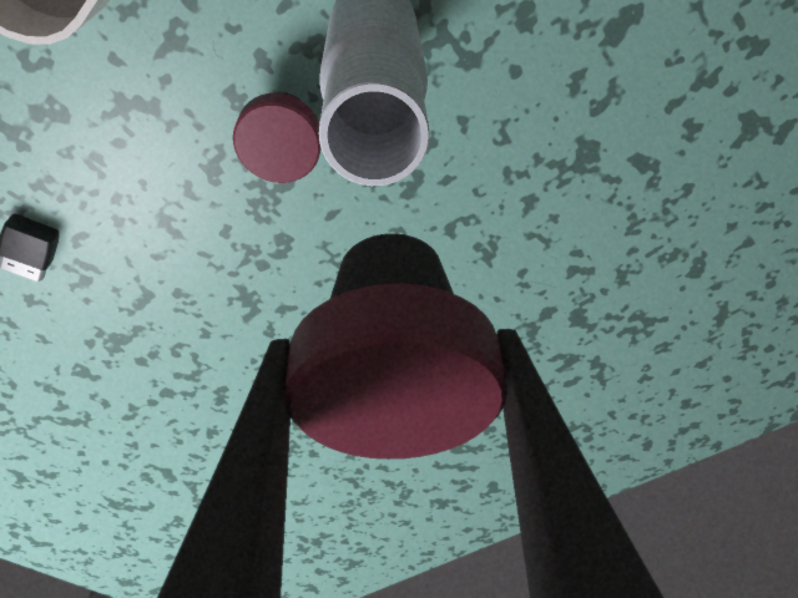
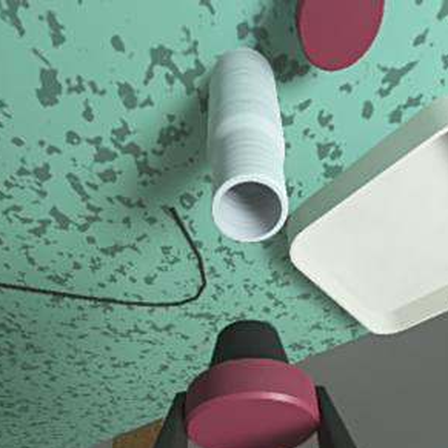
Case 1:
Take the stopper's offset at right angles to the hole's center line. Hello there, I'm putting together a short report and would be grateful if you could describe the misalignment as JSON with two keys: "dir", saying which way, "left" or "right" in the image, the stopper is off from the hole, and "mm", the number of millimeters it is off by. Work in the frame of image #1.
{"dir": "right", "mm": 2.8}

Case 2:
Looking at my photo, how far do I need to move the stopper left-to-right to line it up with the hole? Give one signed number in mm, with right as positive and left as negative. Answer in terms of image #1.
-2.8 mm

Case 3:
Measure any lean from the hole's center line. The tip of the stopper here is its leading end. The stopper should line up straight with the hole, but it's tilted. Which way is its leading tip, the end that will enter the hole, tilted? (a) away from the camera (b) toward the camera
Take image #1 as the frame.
b

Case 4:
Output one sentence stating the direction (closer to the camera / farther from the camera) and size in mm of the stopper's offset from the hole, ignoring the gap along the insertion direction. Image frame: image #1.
The stopper is 0.7 mm closer to the camera.

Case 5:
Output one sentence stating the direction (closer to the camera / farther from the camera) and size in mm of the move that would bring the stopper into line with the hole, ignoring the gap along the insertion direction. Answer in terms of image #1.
Move it 0.7 mm farther from the camera.
